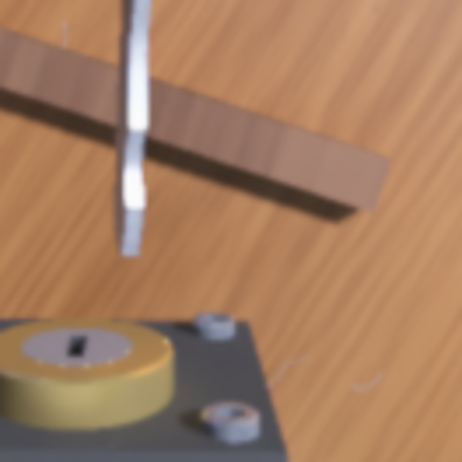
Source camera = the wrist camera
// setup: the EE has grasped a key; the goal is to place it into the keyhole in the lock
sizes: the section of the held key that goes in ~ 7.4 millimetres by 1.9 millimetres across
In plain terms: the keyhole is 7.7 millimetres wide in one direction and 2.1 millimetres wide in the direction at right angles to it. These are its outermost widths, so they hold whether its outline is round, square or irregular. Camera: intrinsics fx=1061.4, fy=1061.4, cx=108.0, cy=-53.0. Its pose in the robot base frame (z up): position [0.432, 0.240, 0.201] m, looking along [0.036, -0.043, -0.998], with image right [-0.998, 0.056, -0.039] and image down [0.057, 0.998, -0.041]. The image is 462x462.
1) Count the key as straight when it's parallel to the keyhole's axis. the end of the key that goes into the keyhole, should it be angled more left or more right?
right
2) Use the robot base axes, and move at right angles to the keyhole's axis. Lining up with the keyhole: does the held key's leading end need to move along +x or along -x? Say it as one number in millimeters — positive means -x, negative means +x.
-6.2
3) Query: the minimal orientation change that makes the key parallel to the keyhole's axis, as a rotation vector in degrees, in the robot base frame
[0, 0, 2]
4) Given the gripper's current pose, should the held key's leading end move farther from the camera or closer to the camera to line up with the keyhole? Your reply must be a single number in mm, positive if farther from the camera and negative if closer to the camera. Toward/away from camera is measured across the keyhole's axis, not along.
-0.6
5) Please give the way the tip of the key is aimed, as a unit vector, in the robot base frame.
[0.09, 1.00, 0.00]
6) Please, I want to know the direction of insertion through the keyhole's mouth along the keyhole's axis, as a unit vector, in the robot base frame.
[0.05, 1.00, 0.00]
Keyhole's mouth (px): (76, 346)
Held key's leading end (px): (127, 253)
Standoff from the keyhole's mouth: 10.9 mm
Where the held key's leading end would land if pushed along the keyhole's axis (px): (128, 344)
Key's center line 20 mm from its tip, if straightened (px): (126, 88)
